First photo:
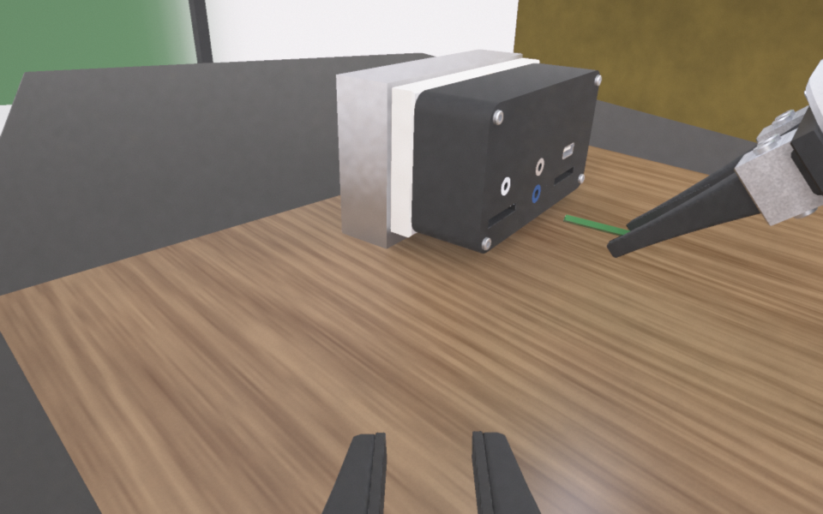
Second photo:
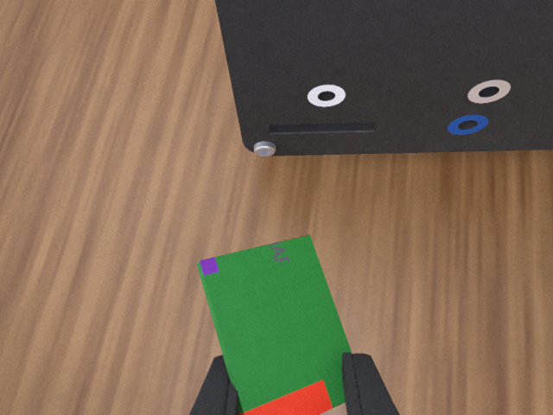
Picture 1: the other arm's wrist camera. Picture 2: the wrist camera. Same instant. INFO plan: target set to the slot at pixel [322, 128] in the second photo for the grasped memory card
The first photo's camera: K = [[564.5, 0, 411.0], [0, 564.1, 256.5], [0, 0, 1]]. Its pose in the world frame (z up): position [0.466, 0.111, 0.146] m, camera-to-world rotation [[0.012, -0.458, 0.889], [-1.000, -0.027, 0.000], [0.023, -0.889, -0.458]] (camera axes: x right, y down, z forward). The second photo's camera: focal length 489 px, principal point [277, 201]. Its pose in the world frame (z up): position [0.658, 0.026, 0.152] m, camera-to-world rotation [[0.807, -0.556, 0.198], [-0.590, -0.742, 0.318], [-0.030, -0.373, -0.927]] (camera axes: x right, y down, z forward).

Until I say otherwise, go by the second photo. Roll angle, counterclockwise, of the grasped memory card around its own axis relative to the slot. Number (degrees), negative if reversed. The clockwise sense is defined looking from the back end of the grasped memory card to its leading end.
-25
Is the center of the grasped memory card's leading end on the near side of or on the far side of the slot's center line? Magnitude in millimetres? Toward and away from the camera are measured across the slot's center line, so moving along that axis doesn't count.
13 mm to the near side
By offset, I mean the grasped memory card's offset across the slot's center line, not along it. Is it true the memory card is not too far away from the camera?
Yes
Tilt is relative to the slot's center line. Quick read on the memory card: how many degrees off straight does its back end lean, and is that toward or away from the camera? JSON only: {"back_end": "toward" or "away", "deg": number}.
{"back_end": "away", "deg": 7}
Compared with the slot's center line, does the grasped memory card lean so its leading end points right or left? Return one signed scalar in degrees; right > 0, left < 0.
-18
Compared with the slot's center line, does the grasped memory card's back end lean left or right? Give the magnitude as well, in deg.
18 degrees right
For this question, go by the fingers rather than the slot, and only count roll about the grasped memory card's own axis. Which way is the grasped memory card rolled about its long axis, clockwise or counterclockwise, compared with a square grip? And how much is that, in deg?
26 degrees clockwise
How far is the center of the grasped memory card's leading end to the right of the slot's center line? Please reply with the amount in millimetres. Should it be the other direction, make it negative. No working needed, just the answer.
-15
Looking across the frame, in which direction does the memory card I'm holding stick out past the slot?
To the left.
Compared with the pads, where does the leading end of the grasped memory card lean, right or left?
left
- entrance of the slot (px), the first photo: [502, 215]
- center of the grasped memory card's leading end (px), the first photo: [564, 218]
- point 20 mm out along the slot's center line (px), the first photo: [543, 226]
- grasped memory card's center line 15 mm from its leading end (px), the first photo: [603, 228]
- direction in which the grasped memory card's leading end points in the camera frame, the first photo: [-0.94, -0.27, 0.22]
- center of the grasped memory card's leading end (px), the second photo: [255, 248]
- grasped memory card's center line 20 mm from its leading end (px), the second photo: [289, 350]
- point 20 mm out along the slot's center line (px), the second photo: [326, 204]
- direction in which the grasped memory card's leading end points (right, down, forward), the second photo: [-0.31, -0.92, 0.25]
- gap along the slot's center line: 34 mm
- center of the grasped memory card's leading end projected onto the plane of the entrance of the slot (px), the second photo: [256, 100]
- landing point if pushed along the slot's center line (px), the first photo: [488, 197]
